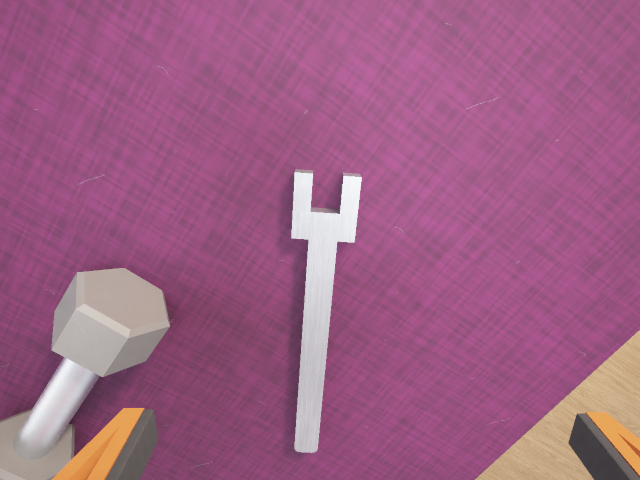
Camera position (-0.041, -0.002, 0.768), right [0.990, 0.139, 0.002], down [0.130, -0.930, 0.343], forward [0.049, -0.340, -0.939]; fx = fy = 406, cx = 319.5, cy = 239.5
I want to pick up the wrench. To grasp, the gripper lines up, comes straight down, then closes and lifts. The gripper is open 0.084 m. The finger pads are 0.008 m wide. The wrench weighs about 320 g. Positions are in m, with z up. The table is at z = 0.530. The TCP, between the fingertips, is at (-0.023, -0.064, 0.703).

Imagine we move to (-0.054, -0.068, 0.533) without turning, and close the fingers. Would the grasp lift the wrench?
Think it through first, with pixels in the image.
Open fingertips: (211, 203) and (352, 205)
Their height above the table: 0.003 m
Way in: a finger hits the wrench at (356, 202).
Answer: No
